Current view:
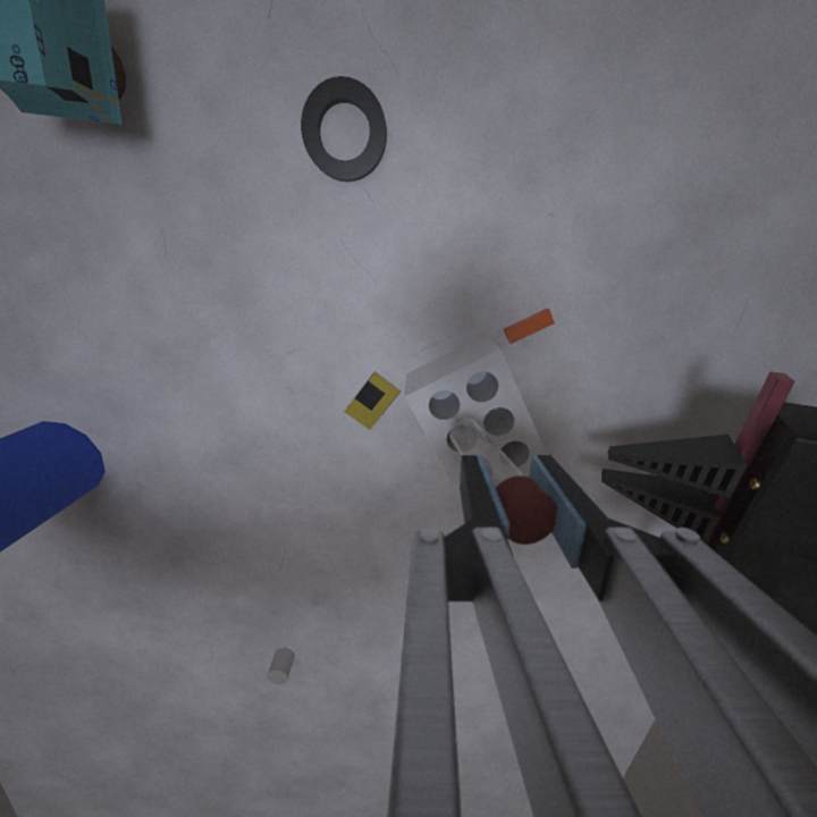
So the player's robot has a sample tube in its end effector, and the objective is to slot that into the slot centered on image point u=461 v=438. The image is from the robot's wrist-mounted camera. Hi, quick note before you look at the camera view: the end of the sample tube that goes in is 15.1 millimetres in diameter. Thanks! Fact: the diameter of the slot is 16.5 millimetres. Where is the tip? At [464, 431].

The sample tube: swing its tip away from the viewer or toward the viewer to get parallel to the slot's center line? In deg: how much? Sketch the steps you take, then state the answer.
Tip at [464, 431]
50 mm back along its center line: [500, 479]
If it were straight, that would be at [480, 486]
The difference has a component of 1.2 px toward the viewer
At about 2.32 px/mm, that's 1.2 / 2.32 = 0.5 mm
Its back end leans asin(0.5 / 50) = 1° that way, so its tip points away from the viewer
So: toward, 1°

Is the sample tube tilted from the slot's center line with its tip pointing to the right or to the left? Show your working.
Tip at [464, 431]
50 mm back along its center line: [500, 479]
If it were straight, that would be at [480, 486]
The difference has a component of 20.7 px to the right
At about 2.73 px/mm, that's 20.7 / 2.73 = 7.6 mm
Its back end leans asin(7.6 / 50) = 9° that way, so its tip points to the left
So: left

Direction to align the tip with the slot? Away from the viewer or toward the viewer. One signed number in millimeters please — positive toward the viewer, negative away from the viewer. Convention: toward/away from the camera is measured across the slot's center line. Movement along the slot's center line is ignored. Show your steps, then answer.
Tip at [464, 431], slot at [461, 438]
Gap along the axis ≈ 11.5 mm
Pushed straight in, it lands at [461, 422]
Its miss has a component of 15.6 px toward the viewer
Scale that way ≈ 1.7 px/mm
Offset = 15.6 / 1.7 = 9.2 mm
So: -9.2

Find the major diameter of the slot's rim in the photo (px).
31 px

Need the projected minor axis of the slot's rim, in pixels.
27 px

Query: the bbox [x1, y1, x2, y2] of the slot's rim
[446, 425, 476, 452]

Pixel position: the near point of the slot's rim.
[457, 425]

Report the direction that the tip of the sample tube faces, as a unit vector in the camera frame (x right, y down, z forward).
[-0.12, -0.29, 0.95]

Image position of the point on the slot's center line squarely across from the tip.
[464, 448]
